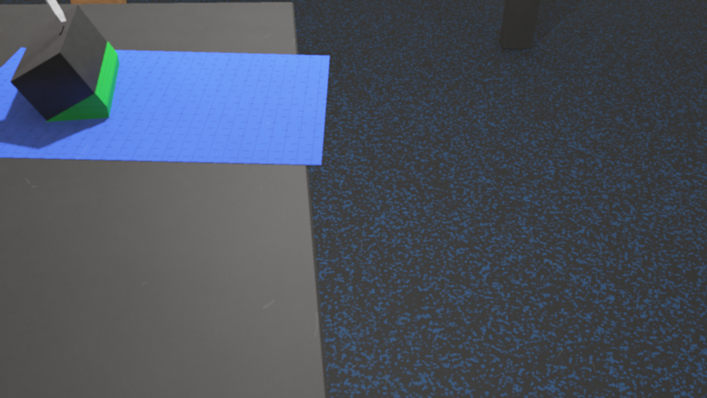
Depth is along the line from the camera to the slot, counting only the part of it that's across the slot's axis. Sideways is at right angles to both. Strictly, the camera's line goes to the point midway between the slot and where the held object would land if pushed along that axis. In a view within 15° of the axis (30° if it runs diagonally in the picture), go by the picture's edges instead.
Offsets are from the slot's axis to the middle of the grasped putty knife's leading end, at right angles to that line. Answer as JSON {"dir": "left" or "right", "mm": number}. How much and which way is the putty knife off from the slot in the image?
{"dir": "right", "mm": 6.0}

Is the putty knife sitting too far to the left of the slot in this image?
No

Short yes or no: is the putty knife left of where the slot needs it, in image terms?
No

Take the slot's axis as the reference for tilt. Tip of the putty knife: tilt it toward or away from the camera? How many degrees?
Away, 16°

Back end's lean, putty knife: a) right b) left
a

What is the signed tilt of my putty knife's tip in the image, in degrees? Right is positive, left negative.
-9°

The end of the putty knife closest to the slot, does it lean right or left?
It leans left.
